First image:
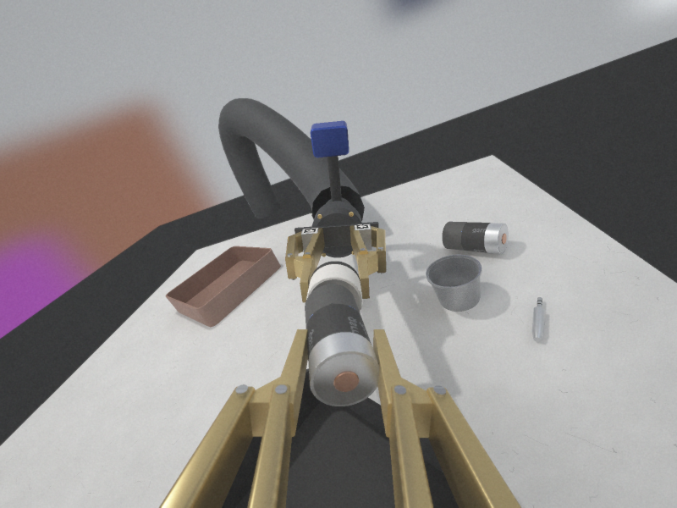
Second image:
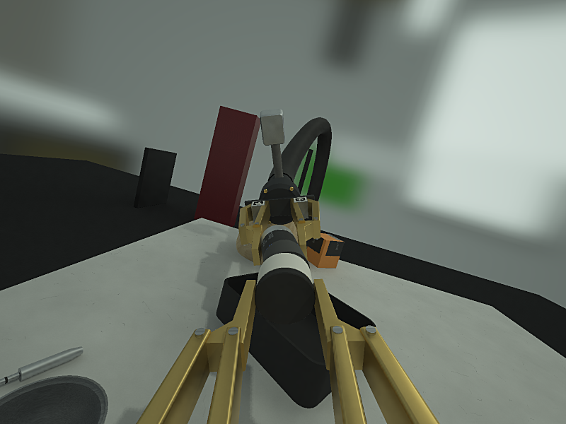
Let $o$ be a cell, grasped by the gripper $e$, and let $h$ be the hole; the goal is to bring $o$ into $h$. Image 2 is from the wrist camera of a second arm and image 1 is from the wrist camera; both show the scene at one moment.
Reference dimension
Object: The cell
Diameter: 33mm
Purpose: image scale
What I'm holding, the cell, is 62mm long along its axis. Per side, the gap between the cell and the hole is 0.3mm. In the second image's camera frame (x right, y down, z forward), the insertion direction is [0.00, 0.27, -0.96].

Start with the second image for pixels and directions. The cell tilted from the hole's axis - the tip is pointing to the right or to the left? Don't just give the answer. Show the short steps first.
Tip at [288, 272]
50 mm back along its center line: [278, 245]
If it were straight, that would be at [286, 243]
The difference has a component of 8.1 px to the left
At about 1.08 px/mm, that's 8.1 / 1.08 = 7.5 mm
Its tail end leans asin(7.5 / 50) = 9° that way, so its tip points to the right
Final answer: Right
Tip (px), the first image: [330, 306]
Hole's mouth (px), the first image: [334, 302]
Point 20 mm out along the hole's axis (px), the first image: [333, 319]
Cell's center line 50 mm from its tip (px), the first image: [342, 362]
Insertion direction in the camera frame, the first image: [0.01, -0.36, 0.93]
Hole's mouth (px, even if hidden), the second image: [284, 276]
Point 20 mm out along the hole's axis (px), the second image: [284, 262]
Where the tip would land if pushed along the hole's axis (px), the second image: [288, 276]
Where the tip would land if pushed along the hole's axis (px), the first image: [330, 302]
